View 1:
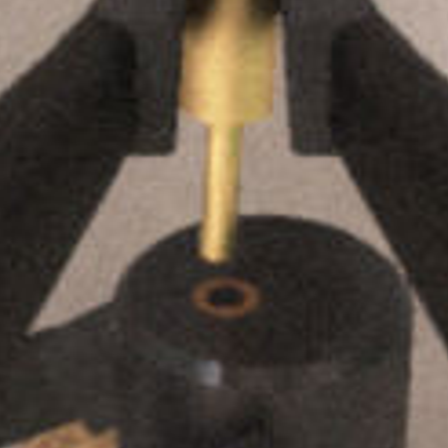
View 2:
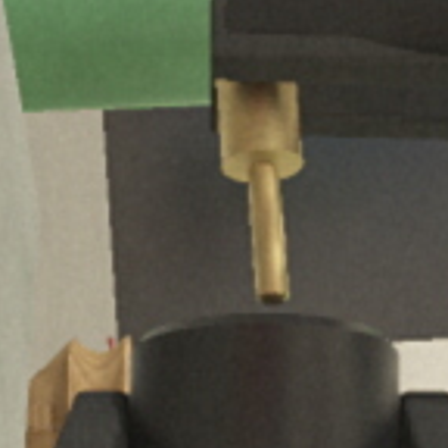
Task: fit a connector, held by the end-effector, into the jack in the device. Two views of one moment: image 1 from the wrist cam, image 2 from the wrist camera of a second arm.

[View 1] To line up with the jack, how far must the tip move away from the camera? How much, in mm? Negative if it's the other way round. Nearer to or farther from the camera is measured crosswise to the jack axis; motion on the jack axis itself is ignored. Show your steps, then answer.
View 1: tip at (217, 256), jack at (225, 297)
View 2: tip at (273, 302), jack at (286, 336)
Let g be the gap along the axis, d the offset away from view 1's camera, and s the offset to the right in view 1
s ≈ -0.9 mm
In view 1 it looks 4.4 mm out along the axis: 0.83 g + 0.55 d = 4.4
In view 2 it looks -1.7 mm across the axis (right is positive): -1.0 d - 0.06 s = -1.7
Solving: g = 4.1 mm, d = 1.8 mm
Final answer: -1.8
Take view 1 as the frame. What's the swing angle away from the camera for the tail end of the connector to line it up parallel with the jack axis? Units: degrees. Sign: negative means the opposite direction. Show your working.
Tip at (217, 256)
30 mm back along its center line: (232, 1)
If it were straight, that would be at (219, 7)
The difference has a component of 7.7 px away from the camera
At about 3.68 px/mm, that's 7.7 / 3.68 = 2.1 mm
Its tail end leans asin(2.1 / 30) = 4° that way, so its tip points towards the camera
Final answer: -4
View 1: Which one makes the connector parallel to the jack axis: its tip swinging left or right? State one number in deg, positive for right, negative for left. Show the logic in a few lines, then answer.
Tip at (217, 256)
30 mm back along its center line: (232, 1)
If it were straight, that would be at (219, 7)
The difference has a component of 12.9 px right
At about 9.45 px/mm, that's 12.9 / 9.45 = 1.4 mm
Its tail end leans asin(1.4 / 30) = 3° that way, so its tip points left
Final answer: 3
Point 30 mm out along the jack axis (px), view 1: (228, 50)
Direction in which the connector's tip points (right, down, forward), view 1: [-0.06, 0.97, 0.24]
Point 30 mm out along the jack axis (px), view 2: (285, 107)
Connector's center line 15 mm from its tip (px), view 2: (264, 188)
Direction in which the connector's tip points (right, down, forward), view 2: [0.07, 0.97, -0.23]
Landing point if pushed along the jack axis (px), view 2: (273, 334)
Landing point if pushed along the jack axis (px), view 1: (217, 288)
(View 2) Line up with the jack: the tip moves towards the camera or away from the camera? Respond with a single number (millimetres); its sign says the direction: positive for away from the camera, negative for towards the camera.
1.0
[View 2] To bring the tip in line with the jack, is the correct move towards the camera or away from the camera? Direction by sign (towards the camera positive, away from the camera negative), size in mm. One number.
-1.0
